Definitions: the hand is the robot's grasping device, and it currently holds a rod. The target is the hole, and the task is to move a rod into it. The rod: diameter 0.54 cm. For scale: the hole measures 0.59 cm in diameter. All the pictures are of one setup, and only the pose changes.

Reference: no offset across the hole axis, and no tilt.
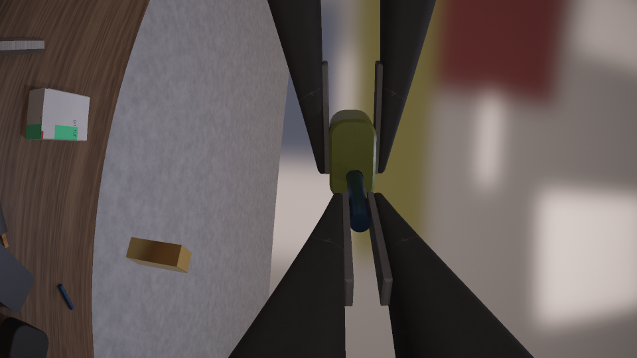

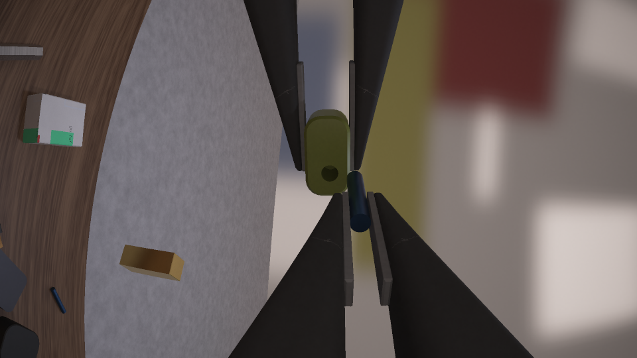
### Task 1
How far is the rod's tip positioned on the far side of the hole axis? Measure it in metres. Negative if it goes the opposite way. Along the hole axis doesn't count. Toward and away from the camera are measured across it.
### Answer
0.0010

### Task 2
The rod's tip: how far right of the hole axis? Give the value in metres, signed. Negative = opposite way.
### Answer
0.0083

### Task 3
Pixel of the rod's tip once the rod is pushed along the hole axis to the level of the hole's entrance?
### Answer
[354, 174]

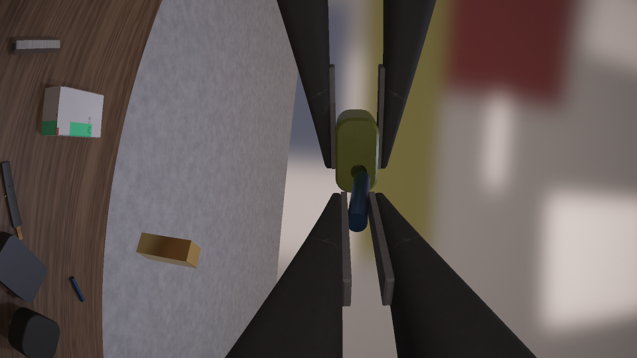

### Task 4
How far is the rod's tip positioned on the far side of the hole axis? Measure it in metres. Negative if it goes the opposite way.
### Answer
-0.0012

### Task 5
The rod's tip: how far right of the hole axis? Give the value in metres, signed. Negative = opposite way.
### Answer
0.0009

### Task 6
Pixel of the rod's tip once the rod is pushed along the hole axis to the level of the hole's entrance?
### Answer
[360, 168]

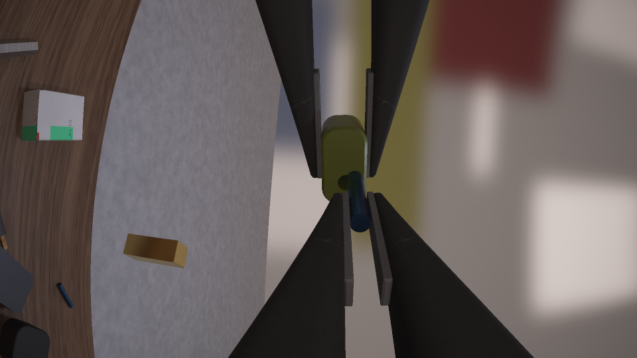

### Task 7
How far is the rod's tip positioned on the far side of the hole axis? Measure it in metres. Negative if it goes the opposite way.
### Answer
-0.0025

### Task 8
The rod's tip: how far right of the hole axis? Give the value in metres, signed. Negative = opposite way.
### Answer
0.0030

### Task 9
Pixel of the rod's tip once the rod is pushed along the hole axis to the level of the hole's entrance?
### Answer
[354, 174]

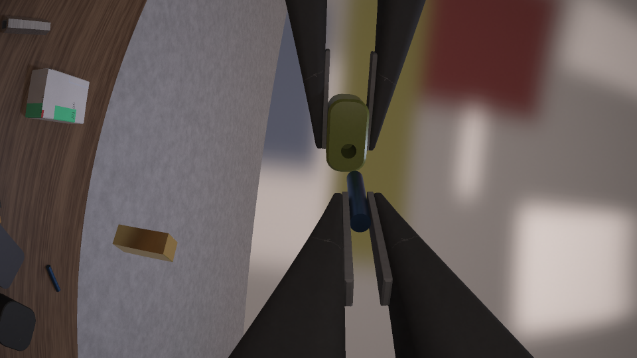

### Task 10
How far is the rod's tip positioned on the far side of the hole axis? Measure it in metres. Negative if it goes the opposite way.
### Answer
0.0043

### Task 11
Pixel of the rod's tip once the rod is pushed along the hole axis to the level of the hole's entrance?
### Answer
[350, 161]

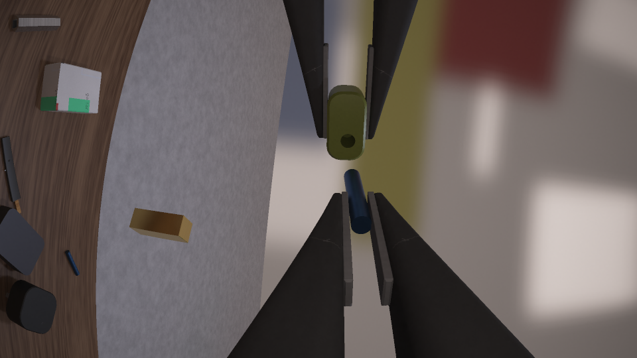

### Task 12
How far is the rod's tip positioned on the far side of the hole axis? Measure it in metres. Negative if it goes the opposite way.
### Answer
0.0040

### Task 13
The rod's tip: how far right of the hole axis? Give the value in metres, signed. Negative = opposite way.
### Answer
0.0003

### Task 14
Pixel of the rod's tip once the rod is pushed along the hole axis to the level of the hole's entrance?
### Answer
[349, 150]
